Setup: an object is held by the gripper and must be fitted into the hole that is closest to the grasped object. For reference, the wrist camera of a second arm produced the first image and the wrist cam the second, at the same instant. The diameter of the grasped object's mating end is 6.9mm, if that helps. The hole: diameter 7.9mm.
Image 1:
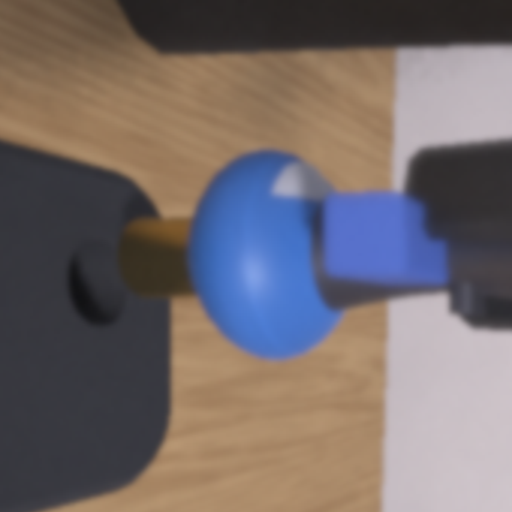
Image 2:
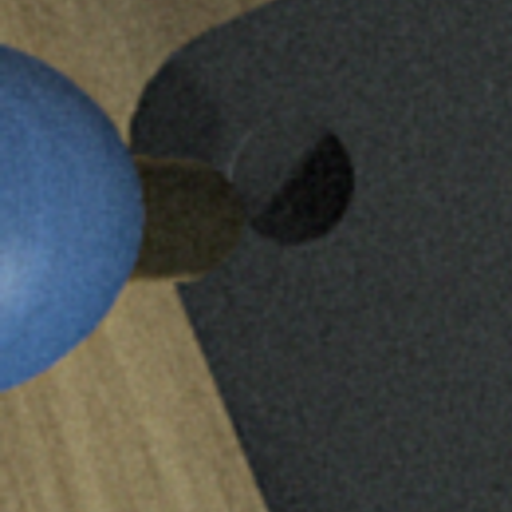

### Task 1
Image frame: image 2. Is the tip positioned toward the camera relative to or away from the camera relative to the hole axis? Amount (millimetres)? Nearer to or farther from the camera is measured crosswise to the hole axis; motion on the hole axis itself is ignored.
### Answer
Away, 1.0 mm

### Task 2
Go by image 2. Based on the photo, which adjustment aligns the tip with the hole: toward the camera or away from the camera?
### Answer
Toward

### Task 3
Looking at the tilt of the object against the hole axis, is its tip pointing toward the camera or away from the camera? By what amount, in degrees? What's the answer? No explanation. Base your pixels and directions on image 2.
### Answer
Toward, 1°

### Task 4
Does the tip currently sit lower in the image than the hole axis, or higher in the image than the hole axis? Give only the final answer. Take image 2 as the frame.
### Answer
Lower

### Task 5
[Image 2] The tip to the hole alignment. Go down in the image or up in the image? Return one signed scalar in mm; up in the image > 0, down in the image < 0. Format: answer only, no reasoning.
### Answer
2.4

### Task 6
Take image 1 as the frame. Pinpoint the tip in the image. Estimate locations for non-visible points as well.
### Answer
(142, 258)

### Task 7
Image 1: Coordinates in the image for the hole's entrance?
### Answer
(101, 282)

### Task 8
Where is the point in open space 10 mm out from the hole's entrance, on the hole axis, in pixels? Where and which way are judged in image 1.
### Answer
(203, 281)

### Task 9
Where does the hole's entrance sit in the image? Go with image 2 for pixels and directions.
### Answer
(291, 180)

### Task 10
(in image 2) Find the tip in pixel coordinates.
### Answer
(189, 220)

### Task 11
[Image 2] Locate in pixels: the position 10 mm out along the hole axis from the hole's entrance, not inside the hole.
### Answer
(121, 176)

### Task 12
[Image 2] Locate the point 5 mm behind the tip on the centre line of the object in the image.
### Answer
(93, 220)

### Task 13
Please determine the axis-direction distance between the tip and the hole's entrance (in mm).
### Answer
5.4 mm

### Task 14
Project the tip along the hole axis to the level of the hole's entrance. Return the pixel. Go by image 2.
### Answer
(275, 219)

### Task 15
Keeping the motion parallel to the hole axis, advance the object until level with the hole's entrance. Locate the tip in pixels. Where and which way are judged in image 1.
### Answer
(86, 259)
